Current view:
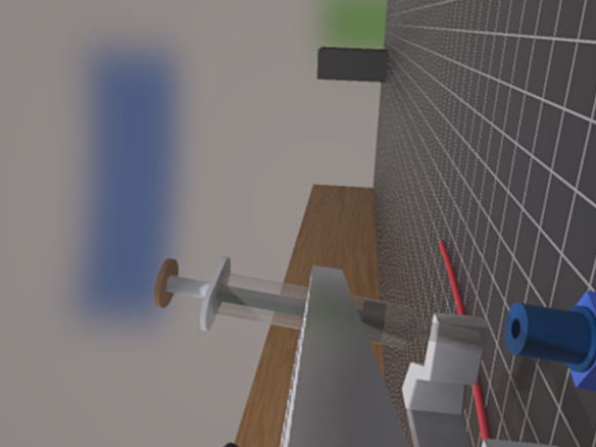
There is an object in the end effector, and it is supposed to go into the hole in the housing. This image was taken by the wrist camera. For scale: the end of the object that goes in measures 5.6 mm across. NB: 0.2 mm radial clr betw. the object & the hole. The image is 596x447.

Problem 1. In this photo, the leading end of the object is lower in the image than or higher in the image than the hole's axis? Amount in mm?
5 mm lower
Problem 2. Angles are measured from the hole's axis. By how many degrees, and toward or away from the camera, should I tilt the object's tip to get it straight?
4 degrees, away from the camera.
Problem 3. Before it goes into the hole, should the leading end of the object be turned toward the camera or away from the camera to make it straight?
away
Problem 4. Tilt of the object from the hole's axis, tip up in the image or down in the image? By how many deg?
1° down
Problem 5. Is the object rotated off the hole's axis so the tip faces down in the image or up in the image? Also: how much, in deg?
1° down
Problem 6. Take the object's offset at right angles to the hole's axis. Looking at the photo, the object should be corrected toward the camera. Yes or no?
No
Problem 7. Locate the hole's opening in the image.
(515, 328)
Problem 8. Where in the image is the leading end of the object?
(477, 339)
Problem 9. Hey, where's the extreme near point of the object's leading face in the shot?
(479, 340)
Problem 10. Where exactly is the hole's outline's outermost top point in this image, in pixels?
(516, 317)
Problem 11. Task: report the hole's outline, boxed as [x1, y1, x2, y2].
[511, 317, 520, 339]
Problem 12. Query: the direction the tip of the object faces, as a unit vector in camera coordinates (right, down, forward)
[0.98, 0.17, -0.06]
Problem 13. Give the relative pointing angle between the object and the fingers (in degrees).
97
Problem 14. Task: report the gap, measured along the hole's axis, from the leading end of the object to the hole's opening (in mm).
12
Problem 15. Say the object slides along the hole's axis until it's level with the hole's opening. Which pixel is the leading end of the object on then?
(518, 346)
